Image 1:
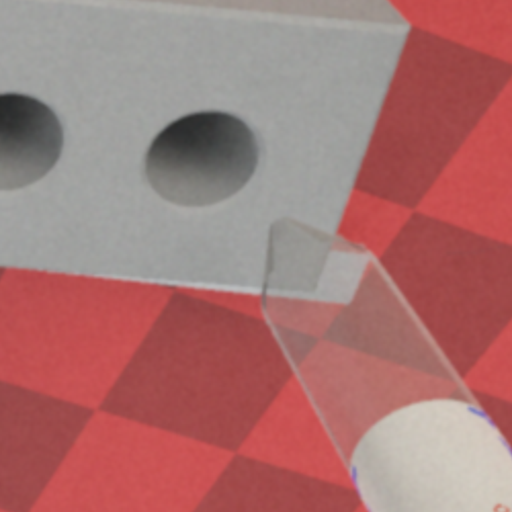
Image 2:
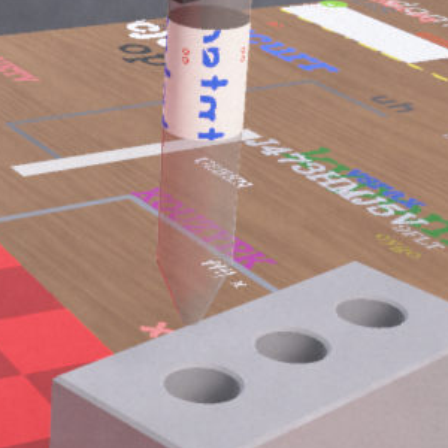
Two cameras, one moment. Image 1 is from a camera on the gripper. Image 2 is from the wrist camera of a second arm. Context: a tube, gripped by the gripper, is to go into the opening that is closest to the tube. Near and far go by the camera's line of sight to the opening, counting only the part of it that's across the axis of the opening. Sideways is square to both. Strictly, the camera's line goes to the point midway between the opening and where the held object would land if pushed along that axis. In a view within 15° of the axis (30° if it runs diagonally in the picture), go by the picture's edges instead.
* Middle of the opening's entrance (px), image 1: (203, 163)
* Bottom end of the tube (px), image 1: (283, 228)
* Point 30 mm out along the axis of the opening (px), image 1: (296, 350)
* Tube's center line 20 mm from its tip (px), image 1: (367, 365)
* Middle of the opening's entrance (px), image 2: (202, 382)
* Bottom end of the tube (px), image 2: (190, 321)
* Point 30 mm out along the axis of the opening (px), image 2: (218, 200)
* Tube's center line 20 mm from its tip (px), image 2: (198, 195)
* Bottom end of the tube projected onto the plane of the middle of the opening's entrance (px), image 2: (184, 392)
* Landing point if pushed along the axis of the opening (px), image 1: (246, 162)
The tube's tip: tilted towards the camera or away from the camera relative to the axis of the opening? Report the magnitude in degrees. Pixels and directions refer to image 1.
1° towards
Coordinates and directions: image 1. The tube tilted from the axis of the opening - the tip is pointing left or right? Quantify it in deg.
2° left
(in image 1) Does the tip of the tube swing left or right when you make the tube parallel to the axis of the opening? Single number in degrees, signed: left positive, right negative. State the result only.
-2
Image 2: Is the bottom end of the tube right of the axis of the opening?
No
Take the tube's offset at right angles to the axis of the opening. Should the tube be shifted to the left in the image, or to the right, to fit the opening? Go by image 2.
It should be shifted to the right.
